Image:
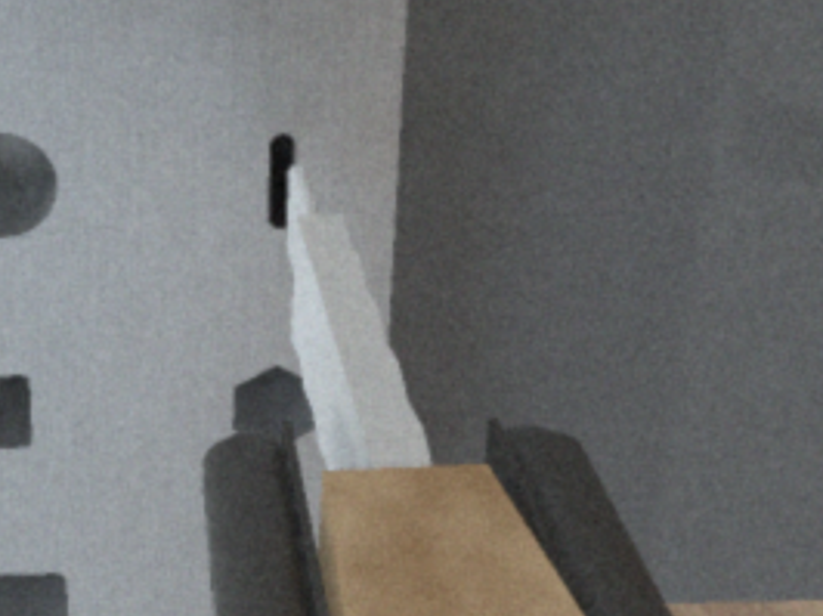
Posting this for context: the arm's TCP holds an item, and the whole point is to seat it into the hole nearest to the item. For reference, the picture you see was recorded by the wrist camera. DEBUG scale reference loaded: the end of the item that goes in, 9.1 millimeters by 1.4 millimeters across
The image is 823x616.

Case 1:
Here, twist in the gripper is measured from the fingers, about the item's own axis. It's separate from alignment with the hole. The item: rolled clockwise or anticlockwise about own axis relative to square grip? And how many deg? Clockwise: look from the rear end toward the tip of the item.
0°

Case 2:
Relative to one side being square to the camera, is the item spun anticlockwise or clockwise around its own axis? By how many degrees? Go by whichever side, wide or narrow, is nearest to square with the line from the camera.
17° clockwise

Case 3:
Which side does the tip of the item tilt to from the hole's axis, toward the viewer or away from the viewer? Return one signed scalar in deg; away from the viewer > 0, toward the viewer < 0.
-4

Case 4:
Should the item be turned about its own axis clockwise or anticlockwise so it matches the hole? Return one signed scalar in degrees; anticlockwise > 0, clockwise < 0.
0

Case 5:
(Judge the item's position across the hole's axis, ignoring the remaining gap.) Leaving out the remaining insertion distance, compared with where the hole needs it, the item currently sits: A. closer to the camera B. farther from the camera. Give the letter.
A

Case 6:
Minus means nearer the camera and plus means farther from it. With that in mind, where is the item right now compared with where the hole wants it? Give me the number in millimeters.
-2.2 mm

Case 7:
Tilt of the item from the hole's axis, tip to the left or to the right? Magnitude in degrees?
1° left

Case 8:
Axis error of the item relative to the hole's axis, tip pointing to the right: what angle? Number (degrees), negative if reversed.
-1
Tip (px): [295, 207]
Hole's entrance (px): [281, 182]
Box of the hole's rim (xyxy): [267, 134, 295, 229]
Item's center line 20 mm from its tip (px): [333, 331]
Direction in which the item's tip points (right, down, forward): [-0.06, -0.38, 0.92]
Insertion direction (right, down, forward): [-0.02, -0.32, 0.95]
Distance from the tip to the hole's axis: 2.3 mm
